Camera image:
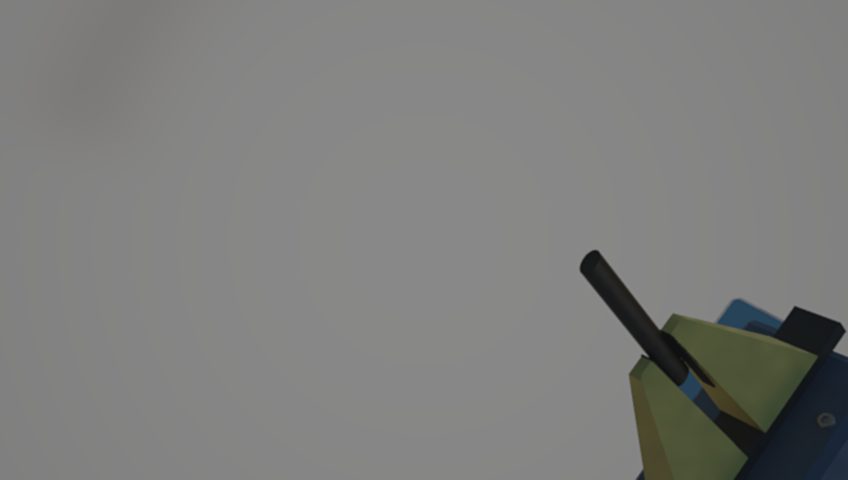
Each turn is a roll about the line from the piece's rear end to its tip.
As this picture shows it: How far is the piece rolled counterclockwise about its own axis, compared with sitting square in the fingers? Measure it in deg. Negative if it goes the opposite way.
+18

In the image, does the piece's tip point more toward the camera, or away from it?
Toward
